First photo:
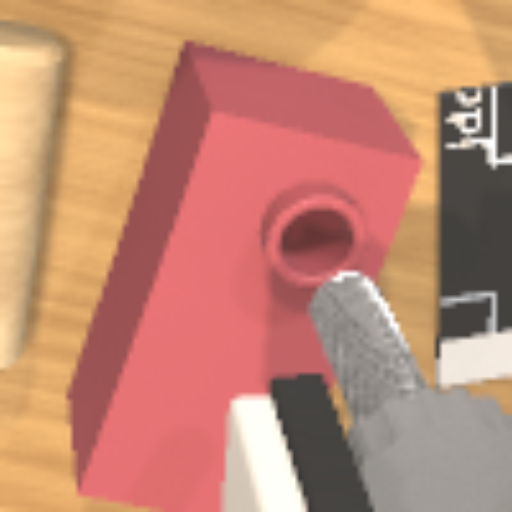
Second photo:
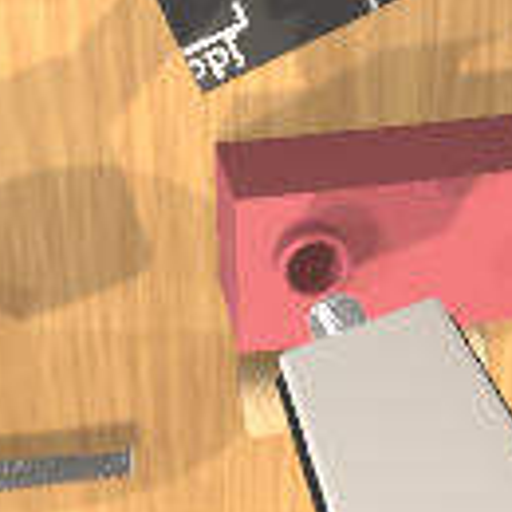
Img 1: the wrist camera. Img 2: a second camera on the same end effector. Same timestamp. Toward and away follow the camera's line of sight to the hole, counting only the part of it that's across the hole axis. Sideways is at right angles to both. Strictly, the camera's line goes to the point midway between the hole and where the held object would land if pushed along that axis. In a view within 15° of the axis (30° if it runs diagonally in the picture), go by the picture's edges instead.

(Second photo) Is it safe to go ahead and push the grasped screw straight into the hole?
Yes. It's lined up and straight, so slide it straight in.
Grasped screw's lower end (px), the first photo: [345, 303]
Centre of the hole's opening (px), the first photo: [317, 244]
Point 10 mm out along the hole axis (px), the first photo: [332, 277]
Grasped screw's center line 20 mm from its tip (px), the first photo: [381, 384]
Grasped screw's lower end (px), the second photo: [335, 317]
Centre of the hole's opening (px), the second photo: [315, 270]
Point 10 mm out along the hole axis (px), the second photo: [327, 295]
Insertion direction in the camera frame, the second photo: [0.02, -0.30, 0.95]
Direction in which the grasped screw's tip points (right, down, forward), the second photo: [0.02, -0.30, 0.95]
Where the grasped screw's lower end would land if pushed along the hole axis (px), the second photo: [314, 270]
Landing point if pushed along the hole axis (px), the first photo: [317, 242]
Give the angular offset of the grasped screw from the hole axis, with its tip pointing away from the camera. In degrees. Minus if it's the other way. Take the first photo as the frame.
0.1
